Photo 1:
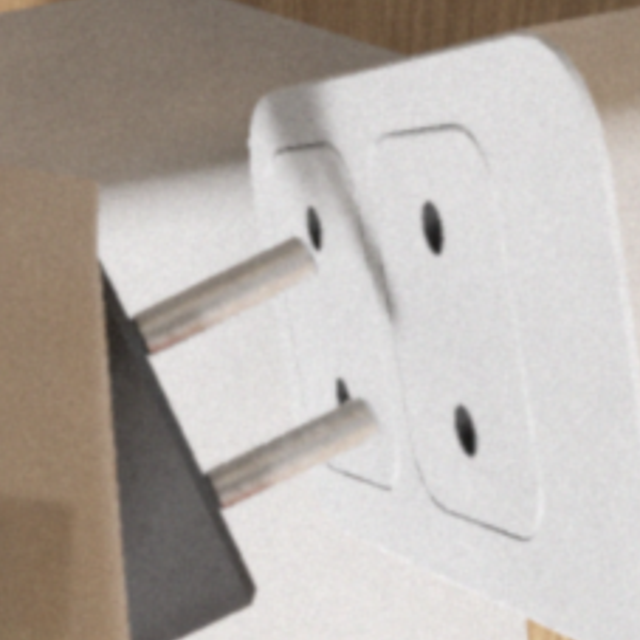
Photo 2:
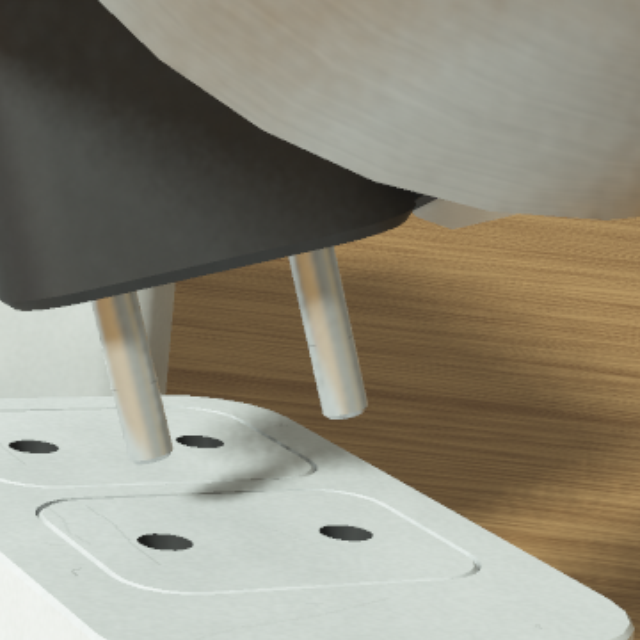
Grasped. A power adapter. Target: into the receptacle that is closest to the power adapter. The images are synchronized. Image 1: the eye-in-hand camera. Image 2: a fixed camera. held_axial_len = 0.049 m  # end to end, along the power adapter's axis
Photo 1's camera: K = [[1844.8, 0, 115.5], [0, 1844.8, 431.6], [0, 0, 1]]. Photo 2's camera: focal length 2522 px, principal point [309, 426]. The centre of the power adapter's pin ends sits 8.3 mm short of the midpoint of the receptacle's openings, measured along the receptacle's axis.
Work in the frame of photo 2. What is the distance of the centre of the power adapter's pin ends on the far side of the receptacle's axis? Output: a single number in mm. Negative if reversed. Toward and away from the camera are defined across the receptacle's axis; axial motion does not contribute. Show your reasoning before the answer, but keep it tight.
Photo 2: tip at [249, 436], receptacle at [257, 537]
Photo 1: tip at [343, 336], receptacle at [449, 330]
Let g be the gap along the axis, d the offset away from photo 2's camera, and s the offset to the right in photo 2
s ≈ -1.6 mm
In photo 2 it looks 9.4 mm out along the axis: 0.96 g + 0.28 d = 9.4
In photo 1 it looks -1.6 mm across the axis (down is positive): -0.58 d - 0.82 s = -1.6
Solving: g = 8.3 mm, d = 5.0 mm
So: 5.0
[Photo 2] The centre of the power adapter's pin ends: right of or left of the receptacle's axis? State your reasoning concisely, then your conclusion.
Tip at [249, 436], receptacle at [257, 537]
Gap along the axis ≈ 8.3 mm
Pushed straight in, it lands at [241, 520]
Its miss has a component of 17.3 px left
Scale that way ≈ 10.54 px/mm
Offset = 17.3 / 10.54 = 1.6 mm
So: left
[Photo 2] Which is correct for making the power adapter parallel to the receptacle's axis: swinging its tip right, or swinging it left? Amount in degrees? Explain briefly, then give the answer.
Tip at [249, 436]
30 mm back along its center line: [179, 127]
If it were straight, that would be at [279, 123]
The difference has a component of 99.9 px left
At about 10.82 px/mm, that's 99.9 / 10.82 = 9.2 mm
Its back end leans asin(9.2 / 30) = 18° that way, so its tip points right
So: 18 degrees left
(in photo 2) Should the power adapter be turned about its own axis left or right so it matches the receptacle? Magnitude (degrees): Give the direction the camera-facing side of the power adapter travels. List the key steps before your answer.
Across its tip, its midline runs from [130, 464] to [368, 409]
Matched to the receptacle, that would run from [140, 471] to [354, 403]
So it's rolled about 23° left
So: 23 degrees right
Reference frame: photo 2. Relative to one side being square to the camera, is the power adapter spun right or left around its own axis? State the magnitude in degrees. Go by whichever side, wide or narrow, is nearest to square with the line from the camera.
1 degree right
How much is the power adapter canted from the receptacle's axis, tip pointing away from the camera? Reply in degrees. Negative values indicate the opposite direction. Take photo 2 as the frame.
-2
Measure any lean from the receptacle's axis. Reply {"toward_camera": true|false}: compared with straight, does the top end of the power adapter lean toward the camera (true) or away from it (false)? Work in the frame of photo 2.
{"toward_camera": false}
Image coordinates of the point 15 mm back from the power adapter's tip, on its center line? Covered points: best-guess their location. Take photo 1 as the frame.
[198, 406]
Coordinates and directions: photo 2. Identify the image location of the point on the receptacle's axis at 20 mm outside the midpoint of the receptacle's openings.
[277, 329]
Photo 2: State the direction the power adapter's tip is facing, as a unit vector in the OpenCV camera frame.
[0.21, 0.96, 0.20]
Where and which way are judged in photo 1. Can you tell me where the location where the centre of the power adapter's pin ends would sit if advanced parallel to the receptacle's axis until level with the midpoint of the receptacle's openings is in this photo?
[425, 318]
